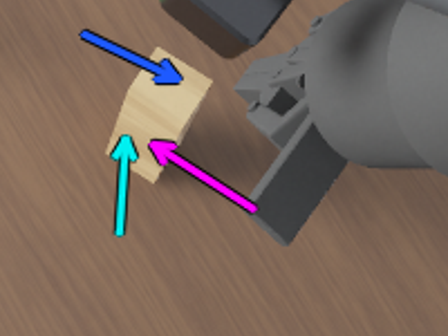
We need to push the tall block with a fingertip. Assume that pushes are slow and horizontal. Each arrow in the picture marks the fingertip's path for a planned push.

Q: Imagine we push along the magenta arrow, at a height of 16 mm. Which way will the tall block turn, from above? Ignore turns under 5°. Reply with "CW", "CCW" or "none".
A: none
